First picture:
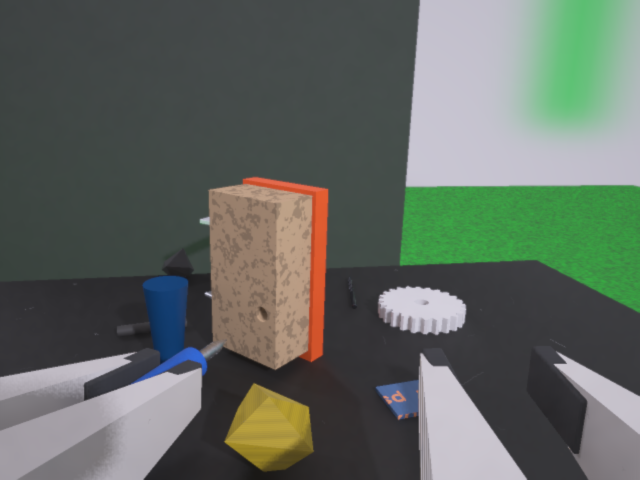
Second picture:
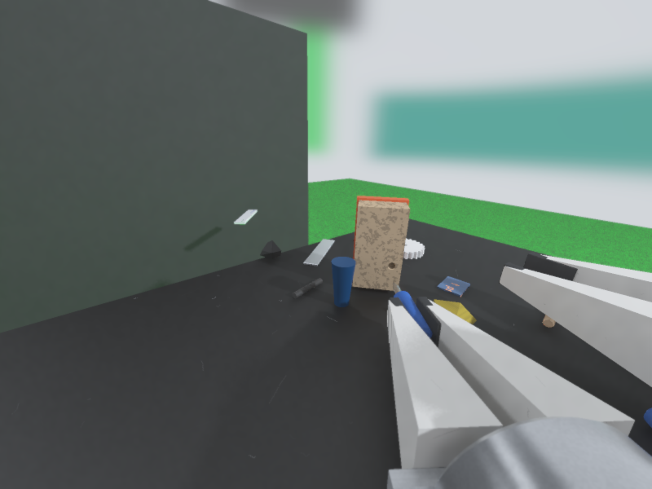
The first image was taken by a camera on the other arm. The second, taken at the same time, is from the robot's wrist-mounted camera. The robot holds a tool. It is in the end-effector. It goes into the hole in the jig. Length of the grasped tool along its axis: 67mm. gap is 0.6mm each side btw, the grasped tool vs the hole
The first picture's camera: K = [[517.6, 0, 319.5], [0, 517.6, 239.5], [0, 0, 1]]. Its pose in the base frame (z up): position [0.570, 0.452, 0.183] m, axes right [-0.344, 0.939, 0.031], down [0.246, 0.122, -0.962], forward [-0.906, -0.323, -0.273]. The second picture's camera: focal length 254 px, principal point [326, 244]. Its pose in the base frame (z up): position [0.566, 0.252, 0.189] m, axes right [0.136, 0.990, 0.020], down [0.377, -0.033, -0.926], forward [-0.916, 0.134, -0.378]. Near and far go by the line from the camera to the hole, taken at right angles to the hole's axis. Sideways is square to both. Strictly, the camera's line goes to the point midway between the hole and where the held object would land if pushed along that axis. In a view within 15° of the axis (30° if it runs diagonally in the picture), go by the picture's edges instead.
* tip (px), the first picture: [226, 339]
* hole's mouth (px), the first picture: [261, 314]
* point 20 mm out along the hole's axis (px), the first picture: [231, 327]
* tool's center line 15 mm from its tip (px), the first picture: [205, 353]
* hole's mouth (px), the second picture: [391, 266]
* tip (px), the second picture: [393, 282]
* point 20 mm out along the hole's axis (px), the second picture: [393, 276]
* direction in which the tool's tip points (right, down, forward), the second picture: [-0.04, -0.39, 0.92]
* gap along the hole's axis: 23.6 mm
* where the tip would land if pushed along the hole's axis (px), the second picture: [391, 270]
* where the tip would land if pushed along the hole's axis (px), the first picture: [261, 323]

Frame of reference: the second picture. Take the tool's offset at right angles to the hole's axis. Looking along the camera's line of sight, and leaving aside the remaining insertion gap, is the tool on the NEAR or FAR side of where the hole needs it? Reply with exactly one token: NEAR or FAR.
FAR

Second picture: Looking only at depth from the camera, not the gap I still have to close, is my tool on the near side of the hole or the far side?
It's on the far side.

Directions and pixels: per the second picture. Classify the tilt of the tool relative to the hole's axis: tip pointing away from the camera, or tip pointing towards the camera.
towards

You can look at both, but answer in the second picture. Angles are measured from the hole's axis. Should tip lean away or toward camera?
away

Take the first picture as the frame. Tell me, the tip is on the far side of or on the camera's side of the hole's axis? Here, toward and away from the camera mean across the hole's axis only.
far side

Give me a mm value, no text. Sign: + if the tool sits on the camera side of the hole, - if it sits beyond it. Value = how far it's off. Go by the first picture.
-2.4

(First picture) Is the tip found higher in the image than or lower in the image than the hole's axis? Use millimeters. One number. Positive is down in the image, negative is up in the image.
4.0

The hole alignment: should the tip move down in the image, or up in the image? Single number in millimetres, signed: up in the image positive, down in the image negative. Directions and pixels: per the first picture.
4.0
